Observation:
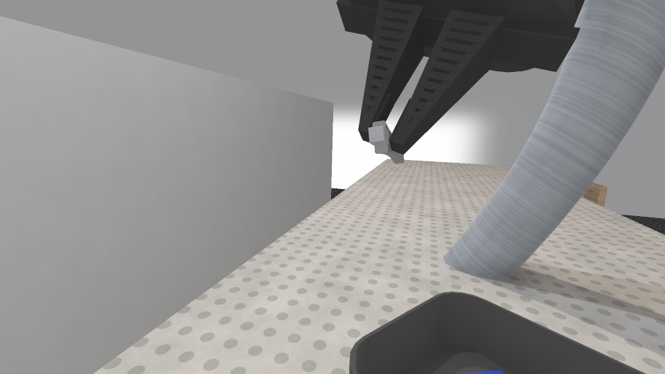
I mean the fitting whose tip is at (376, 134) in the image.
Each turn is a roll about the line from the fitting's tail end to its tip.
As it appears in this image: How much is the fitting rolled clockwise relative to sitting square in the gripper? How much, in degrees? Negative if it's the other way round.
-27

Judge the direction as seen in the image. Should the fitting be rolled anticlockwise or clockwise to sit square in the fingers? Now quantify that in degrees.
27° clockwise
